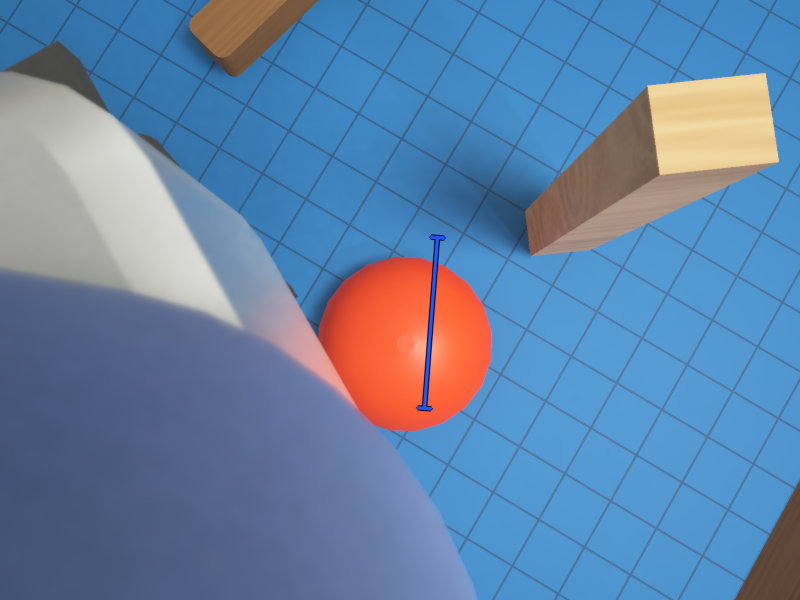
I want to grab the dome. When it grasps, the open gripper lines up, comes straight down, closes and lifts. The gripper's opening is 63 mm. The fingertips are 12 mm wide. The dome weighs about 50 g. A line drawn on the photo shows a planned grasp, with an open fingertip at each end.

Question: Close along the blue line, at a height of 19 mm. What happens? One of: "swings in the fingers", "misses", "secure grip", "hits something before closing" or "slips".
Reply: hits something before closing
